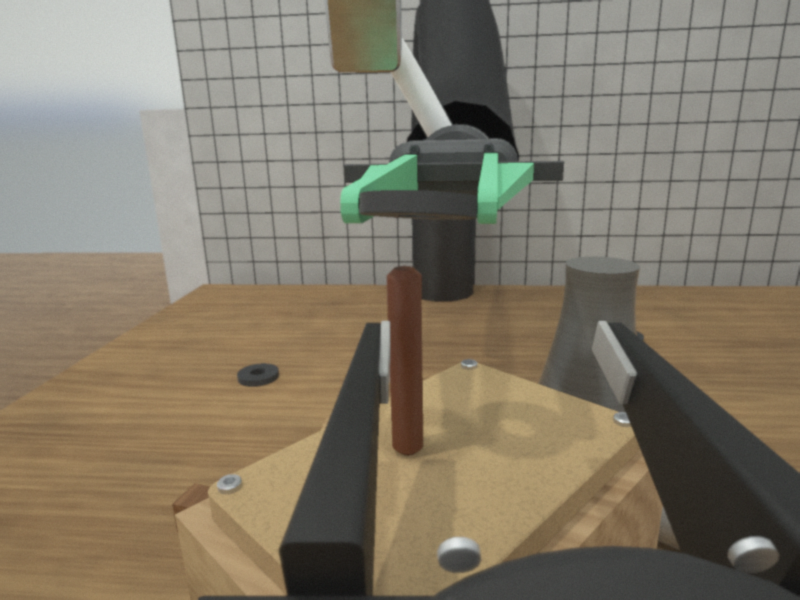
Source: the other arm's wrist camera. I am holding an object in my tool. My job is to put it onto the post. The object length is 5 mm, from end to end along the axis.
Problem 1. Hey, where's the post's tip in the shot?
(403, 268)
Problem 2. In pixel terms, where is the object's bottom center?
(418, 216)
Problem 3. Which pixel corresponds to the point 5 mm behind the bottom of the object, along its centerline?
(419, 196)
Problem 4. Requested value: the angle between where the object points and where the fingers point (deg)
78
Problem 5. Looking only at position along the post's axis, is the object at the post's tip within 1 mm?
No
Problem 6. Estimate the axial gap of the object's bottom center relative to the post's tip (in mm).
13.9
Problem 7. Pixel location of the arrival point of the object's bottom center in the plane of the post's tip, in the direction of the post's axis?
(419, 268)
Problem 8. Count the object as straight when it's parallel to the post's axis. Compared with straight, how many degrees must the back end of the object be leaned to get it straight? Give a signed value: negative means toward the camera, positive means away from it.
-12°
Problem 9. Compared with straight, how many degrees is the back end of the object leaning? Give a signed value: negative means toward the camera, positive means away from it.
+12°
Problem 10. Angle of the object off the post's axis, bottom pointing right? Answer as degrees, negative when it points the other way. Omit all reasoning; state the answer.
-3
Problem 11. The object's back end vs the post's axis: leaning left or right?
Right
